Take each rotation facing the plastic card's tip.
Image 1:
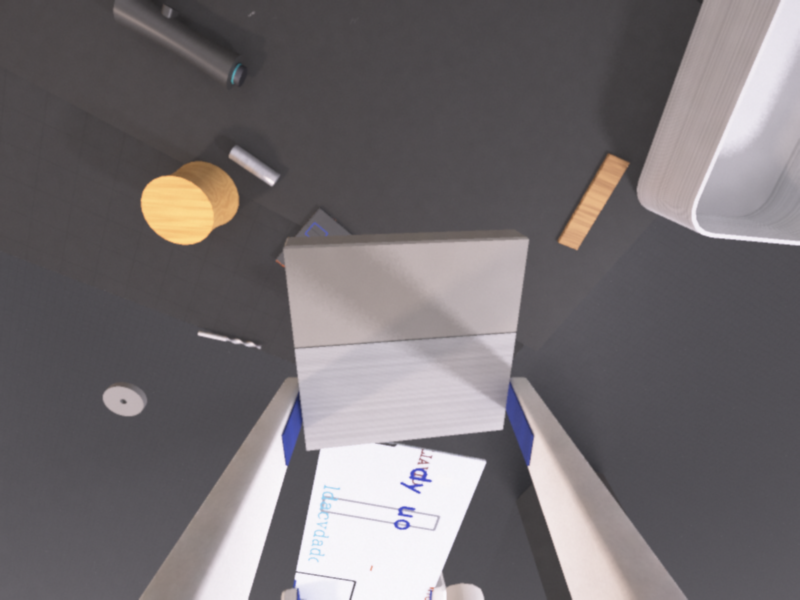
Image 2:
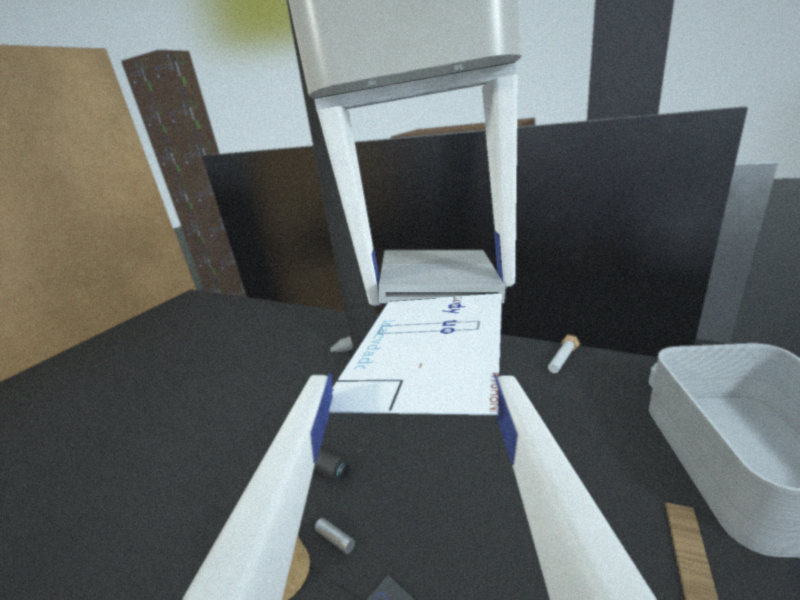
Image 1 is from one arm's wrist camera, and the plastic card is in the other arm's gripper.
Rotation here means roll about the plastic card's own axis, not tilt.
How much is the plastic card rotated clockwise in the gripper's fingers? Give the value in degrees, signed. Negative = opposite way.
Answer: 9.5
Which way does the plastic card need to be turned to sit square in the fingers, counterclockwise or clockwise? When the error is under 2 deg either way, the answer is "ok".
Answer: Counterclockwise
